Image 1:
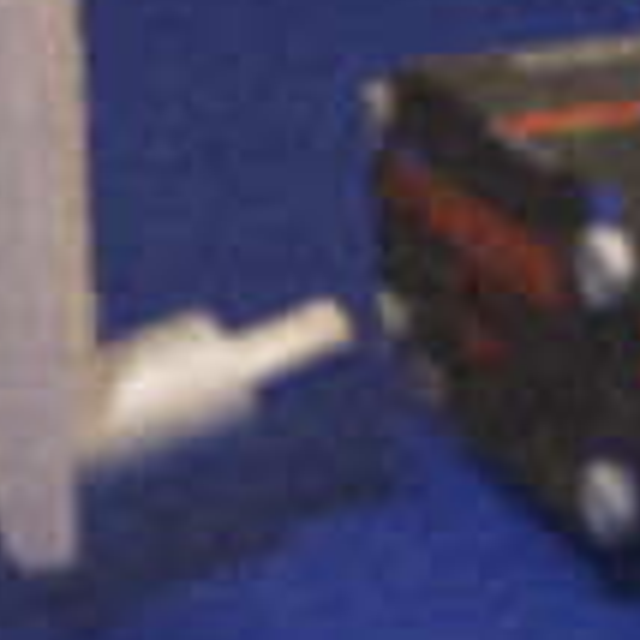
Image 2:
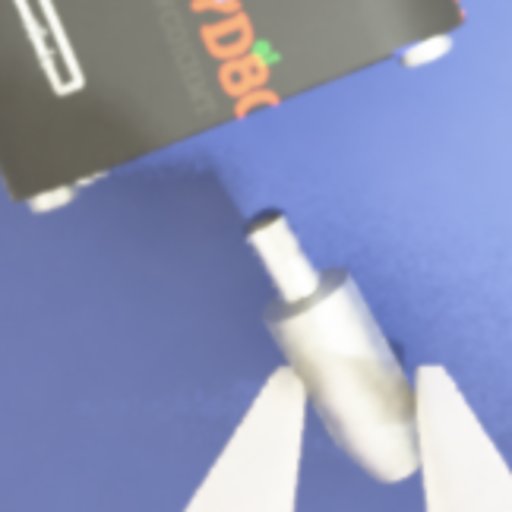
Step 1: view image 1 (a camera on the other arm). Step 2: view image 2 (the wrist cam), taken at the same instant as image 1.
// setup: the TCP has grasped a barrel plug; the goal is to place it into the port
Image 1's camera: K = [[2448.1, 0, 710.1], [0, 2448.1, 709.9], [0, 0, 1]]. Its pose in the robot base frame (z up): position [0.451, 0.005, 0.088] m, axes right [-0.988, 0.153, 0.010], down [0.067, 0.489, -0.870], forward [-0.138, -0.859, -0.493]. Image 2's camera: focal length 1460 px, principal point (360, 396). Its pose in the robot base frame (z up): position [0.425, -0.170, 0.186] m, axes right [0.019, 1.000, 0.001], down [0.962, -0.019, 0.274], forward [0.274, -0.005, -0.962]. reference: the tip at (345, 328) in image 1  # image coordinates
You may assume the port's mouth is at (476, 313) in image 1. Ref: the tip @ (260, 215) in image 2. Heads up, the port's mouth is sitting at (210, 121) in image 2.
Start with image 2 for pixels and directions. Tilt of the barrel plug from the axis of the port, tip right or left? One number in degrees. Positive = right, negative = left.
-7
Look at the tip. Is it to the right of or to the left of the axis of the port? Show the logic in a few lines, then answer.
Tip at (260, 215), port at (210, 121)
Gap along the axis ≈ 12.0 mm
Pushed straight in, it lands at (220, 117)
Its miss has a component of 11.3 px right
Scale that way ≈ 8.78 px/mm
Offset = 11.3 / 8.78 = 1.3 mm
=> Right
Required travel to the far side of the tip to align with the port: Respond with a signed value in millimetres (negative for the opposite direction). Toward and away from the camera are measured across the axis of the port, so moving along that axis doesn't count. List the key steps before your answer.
Image 2: tip at (260, 215), port at (210, 121)
Image 1: tip at (345, 328), port at (476, 313)
Let g be the gap along the axis, d the offset away from image 2's camera, and s the offset to the right in image 2
s ≈ 1.3 mm
In image 2 it looks 12.1 mm out along the axis: 1.0 g - 0.05 d = 12.1
In image 1 it looks -0.6 mm across the axis (down is positive): 0.87 d + 0.48 s = -0.6
Solving: g = 12.0 mm, d = -1.4 mm
=> 1.4
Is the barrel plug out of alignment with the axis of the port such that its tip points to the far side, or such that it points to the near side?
Near side
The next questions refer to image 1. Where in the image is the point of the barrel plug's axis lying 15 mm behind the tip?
(176, 399)
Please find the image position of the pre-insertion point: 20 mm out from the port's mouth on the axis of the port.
(245, 354)
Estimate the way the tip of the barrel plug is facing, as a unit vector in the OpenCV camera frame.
[0.81, -0.43, 0.40]
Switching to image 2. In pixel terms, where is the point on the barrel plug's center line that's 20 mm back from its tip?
(339, 355)
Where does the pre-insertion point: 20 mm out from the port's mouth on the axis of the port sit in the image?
(275, 281)
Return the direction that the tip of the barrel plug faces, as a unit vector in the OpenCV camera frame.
[-0.45, -0.79, -0.41]
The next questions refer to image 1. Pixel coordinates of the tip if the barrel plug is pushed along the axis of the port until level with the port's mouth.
(483, 304)
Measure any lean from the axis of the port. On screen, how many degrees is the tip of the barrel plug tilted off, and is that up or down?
12°, up
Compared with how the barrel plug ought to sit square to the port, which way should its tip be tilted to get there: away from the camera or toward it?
Toward it
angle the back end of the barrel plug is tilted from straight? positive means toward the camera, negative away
+2°
